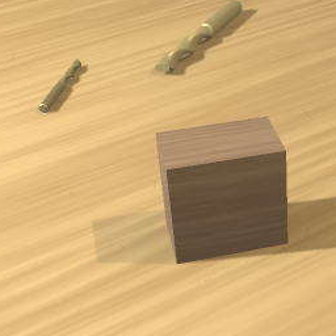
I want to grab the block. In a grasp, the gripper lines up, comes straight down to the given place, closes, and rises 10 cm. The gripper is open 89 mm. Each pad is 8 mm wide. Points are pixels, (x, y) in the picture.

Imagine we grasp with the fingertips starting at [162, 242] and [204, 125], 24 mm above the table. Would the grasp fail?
No
